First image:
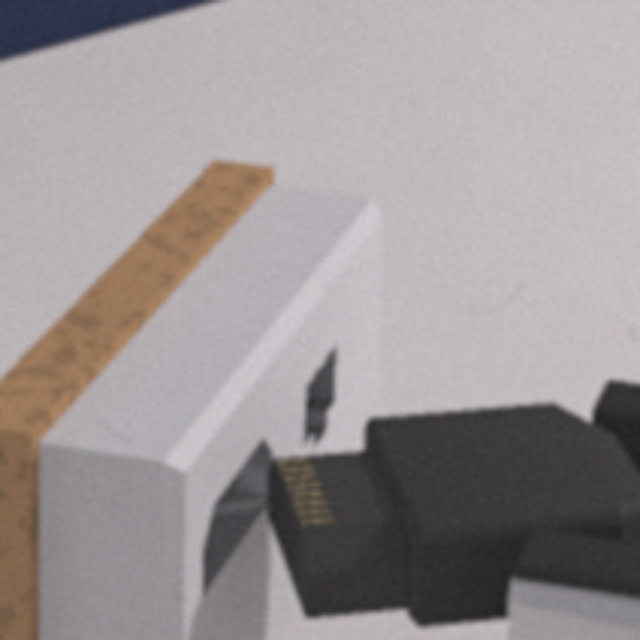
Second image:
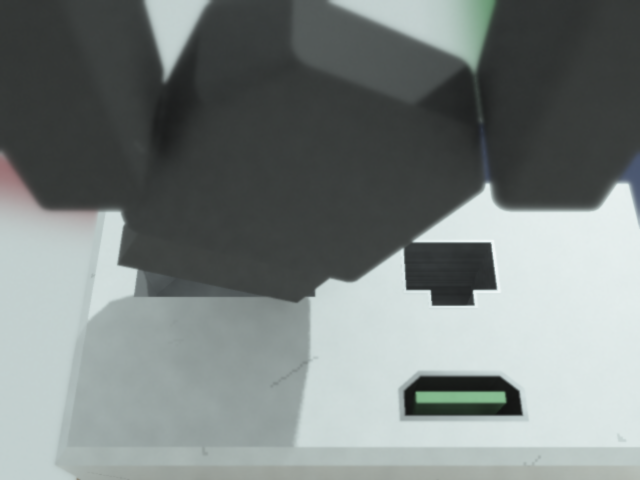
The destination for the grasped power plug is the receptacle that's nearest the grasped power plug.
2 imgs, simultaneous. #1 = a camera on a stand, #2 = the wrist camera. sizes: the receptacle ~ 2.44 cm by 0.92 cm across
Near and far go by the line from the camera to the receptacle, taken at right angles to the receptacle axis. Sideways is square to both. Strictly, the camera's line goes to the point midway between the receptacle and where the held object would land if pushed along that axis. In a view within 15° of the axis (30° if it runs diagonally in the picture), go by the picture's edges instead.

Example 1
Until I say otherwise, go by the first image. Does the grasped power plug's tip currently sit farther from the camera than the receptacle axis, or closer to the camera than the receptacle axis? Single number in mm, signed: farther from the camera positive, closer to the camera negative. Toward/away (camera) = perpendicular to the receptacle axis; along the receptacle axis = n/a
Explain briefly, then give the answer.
The first image: tip at [285, 528], receptacle at [239, 507]
The second image: tip at [214, 254], receptacle at [226, 266]
Let g be the gap along the axis, d the offset away from the first image's camera, and s the offset downward in the first image
s ≈ 1.5 mm
In the first image it looks 5.5 mm out along the axis: 0.96 g + 0.29 d = 5.5
In the second image it looks 1.8 mm out along the axis: 0.45 g - 0.64 d - 0.62 s = 1.8
Solving: g = 5.8 mm, d = -0.2 mm
Answer: -0.2

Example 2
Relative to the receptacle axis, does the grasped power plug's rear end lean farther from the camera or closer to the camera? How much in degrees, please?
26° farther

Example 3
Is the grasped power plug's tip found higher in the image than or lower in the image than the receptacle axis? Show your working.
Tip at [285, 528], receptacle at [239, 507]
Gap along the axis ≈ 5.8 mm
Pushed straight in, it lands at [236, 521]
Its miss has a component of 13.7 px down in the image
Scale that way ≈ 9.29 px/mm
Offset = 13.7 / 9.29 = 1.5 mm
Answer: lower

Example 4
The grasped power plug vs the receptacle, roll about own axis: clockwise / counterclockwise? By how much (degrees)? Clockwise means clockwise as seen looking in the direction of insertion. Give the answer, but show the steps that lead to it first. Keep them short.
Across its tip, its midline runs from [284, 565] to [285, 492]
Matched to the receptacle, that would run from [284, 565] to [285, 492]
So it's rolled about 0°
Answer: 0°

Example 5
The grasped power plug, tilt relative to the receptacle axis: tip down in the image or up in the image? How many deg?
13° down
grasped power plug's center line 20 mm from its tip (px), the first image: [457, 513]
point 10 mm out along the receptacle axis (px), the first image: [323, 521]
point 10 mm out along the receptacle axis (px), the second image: [217, 231]
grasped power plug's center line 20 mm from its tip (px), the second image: [281, 180]
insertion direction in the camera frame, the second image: [0.00, 0.47, 0.88]
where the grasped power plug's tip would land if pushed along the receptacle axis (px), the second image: [219, 274]
